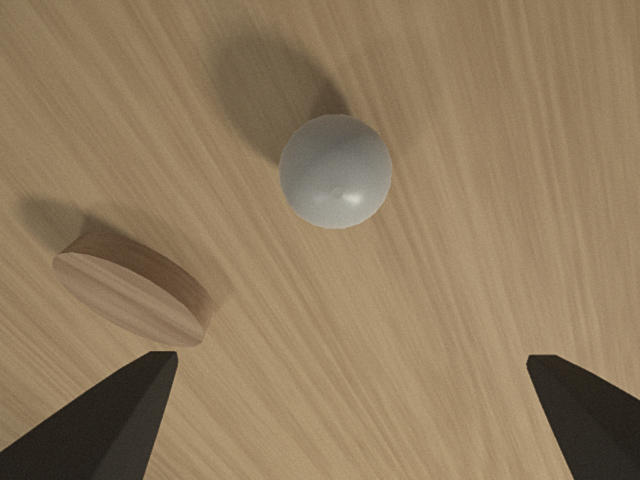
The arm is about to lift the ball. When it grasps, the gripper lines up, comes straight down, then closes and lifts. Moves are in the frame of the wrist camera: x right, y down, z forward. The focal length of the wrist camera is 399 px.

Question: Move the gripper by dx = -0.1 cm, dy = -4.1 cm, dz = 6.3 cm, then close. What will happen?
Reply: A finger catches its edge, and pushes it aside.

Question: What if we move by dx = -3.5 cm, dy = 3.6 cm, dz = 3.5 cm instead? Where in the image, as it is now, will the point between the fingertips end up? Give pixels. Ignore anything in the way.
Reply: [254, 424]

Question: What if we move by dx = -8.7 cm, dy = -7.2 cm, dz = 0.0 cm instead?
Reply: [60, 116]

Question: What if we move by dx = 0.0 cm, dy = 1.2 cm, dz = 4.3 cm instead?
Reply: [343, 356]

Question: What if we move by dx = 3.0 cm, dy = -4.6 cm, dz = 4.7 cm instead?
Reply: [414, 212]

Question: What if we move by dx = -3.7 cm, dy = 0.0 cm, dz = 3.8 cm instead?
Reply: [249, 329]

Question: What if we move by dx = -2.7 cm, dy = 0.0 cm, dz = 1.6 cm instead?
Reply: [267, 344]

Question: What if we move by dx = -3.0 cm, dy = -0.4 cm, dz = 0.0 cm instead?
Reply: [251, 344]
